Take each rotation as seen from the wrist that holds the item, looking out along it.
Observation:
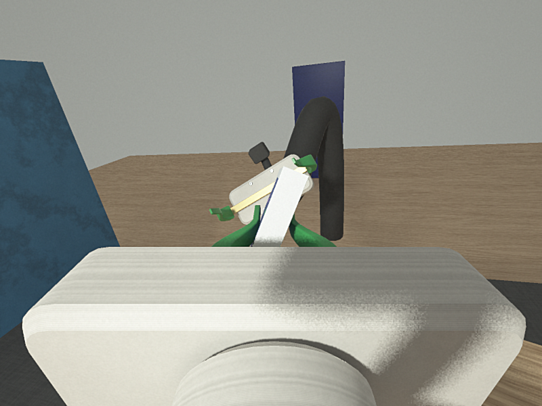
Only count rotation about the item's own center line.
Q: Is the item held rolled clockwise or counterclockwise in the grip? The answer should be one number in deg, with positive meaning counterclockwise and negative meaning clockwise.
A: -21
